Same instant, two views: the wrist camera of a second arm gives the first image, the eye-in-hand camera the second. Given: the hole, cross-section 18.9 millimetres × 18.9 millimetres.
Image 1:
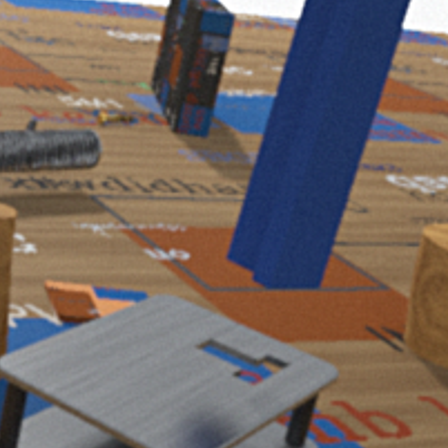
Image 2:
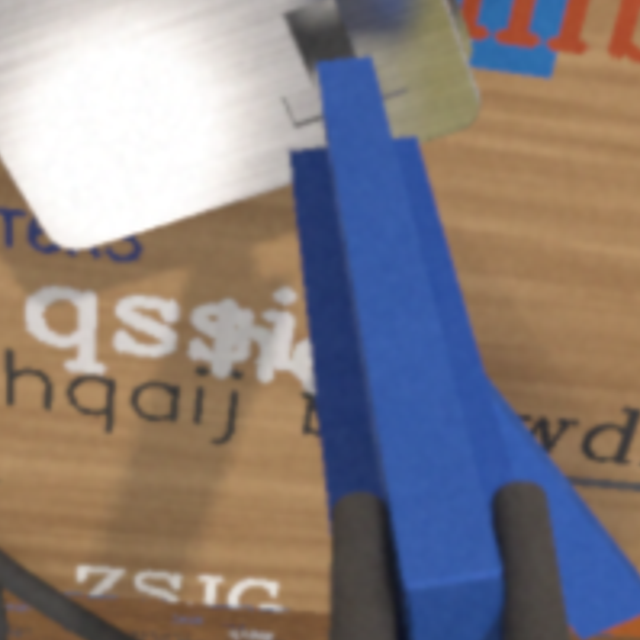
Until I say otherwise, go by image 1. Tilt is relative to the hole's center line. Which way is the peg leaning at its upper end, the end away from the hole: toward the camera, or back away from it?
Back away from it
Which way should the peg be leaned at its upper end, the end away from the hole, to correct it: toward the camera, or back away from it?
Toward the camera
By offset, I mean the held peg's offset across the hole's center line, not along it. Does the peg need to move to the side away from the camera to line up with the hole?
No
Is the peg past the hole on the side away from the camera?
Yes
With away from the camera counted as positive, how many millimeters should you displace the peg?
-3 mm
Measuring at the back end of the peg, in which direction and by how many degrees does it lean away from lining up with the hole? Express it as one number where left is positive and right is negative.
-3°
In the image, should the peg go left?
Yes
